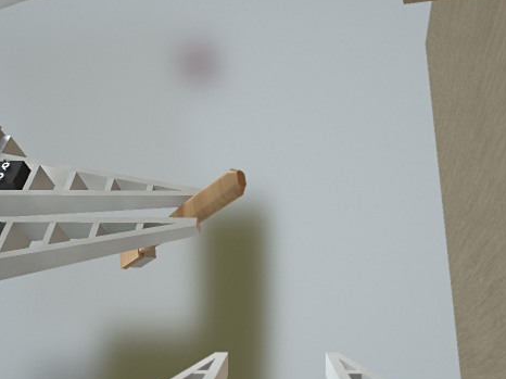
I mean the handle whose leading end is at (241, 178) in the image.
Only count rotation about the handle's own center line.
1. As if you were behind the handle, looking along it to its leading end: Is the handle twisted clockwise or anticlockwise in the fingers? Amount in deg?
Clockwise, 20°

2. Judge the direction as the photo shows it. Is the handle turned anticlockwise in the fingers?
Yes

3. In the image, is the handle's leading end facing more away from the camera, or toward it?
Toward

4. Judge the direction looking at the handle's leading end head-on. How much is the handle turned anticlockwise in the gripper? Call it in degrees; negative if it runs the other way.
20

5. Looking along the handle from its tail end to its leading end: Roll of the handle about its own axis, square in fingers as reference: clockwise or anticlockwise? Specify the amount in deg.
Clockwise, 20°
